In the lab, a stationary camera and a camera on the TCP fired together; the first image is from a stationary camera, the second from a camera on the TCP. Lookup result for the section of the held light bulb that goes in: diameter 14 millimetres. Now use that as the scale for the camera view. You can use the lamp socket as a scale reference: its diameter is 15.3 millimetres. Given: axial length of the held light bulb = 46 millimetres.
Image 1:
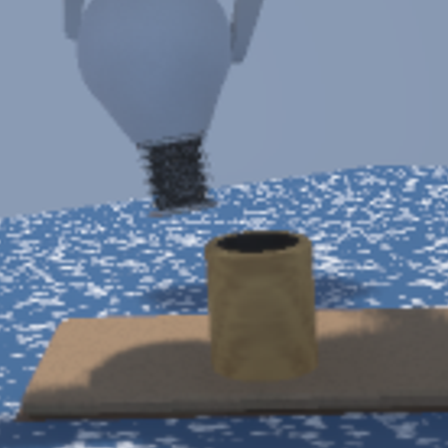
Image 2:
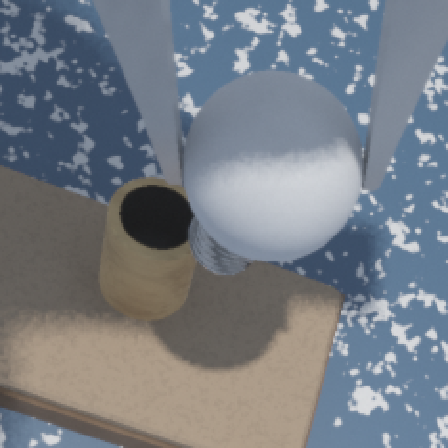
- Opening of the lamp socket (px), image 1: [257, 242]
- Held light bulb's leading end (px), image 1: [184, 212]
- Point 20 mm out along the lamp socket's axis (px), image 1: [251, 134]
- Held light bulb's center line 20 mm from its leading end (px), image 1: [165, 106]
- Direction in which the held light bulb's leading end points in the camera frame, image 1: [0.18, 0.98, -0.05]
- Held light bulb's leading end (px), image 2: [222, 242]
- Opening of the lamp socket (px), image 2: [158, 216]
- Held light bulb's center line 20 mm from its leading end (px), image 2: [252, 198]
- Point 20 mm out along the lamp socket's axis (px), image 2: [173, 148]
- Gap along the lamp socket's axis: 5.2 mm
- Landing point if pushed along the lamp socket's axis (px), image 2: [217, 257]
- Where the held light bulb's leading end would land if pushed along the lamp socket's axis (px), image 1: [186, 239]
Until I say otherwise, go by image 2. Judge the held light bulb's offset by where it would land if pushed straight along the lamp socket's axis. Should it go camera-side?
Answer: No.
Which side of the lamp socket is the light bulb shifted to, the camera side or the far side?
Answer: The camera side, 5.1 mm.
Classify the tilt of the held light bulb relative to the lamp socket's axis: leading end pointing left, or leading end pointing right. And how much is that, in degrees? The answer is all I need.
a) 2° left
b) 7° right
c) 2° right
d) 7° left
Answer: d
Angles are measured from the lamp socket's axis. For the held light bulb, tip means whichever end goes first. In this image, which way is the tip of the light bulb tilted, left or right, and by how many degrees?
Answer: Left, 7 degrees
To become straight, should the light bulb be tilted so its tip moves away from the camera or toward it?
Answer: It should be tilted so its tip moves toward the camera.
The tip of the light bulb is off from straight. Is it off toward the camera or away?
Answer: away
